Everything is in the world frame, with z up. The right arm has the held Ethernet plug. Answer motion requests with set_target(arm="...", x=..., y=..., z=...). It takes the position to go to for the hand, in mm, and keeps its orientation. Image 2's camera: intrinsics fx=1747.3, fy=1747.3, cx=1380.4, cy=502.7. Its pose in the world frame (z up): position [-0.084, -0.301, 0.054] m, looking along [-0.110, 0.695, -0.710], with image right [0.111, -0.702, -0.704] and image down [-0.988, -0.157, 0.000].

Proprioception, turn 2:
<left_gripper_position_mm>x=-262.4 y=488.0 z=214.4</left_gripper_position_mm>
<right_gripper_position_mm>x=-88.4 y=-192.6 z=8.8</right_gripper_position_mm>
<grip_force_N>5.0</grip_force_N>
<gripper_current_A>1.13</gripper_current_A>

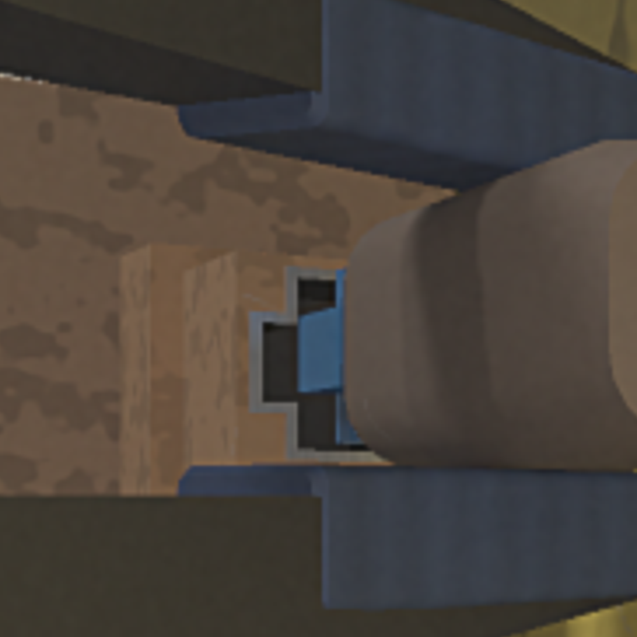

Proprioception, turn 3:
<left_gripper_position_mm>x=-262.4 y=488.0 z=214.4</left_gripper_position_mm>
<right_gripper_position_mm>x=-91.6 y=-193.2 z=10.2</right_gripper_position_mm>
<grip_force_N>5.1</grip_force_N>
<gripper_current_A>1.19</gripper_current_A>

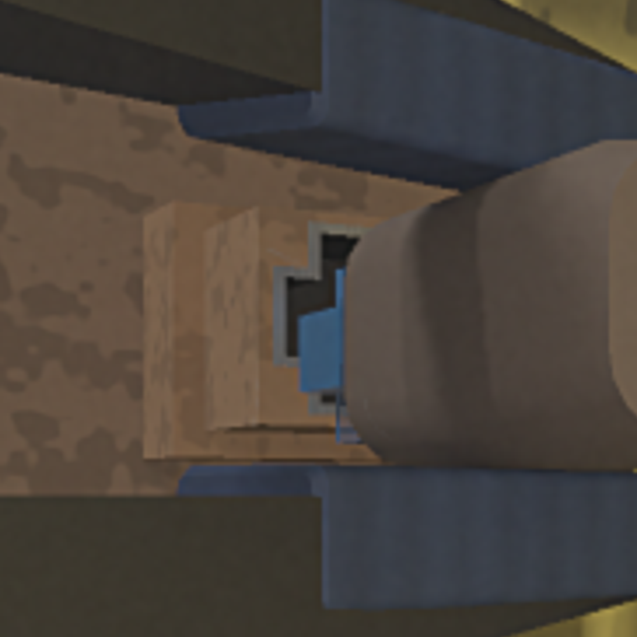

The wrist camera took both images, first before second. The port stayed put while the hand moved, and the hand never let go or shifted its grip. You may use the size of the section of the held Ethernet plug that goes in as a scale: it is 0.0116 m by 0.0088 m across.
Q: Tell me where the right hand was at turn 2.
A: x=-88.4 y=-192.6 z=8.8
